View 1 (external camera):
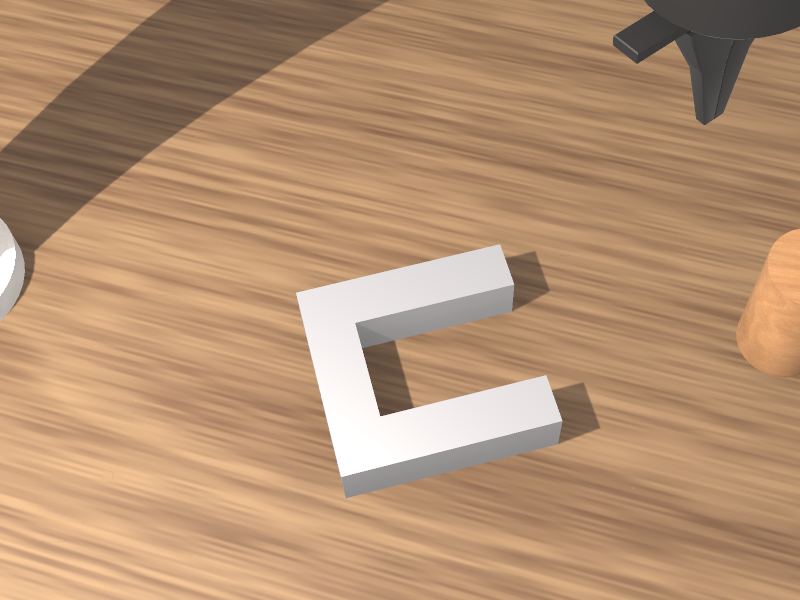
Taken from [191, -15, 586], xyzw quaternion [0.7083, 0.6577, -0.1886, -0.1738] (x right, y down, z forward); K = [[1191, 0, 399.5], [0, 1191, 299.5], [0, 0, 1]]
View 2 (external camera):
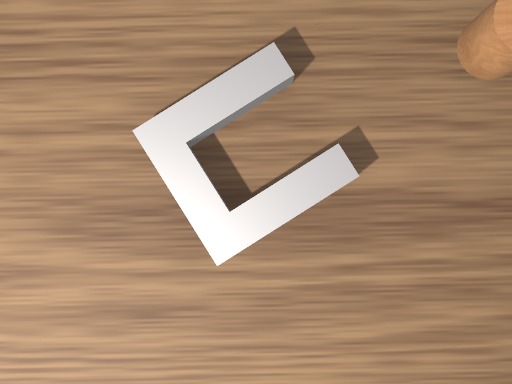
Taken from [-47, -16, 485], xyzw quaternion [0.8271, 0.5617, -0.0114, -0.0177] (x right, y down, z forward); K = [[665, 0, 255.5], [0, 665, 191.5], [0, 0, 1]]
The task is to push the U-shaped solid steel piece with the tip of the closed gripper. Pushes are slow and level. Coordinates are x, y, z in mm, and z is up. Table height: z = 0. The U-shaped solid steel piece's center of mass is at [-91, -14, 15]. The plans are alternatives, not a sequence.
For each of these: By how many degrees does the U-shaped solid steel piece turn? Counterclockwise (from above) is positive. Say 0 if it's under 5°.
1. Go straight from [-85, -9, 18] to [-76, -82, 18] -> -8
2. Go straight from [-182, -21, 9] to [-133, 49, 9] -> -19
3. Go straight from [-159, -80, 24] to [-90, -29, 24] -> 17
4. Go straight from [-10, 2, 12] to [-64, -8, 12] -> 0
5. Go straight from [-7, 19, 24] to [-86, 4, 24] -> 18
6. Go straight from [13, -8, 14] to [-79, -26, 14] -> -7
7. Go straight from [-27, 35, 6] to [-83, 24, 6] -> 24
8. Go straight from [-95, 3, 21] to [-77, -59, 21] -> 0
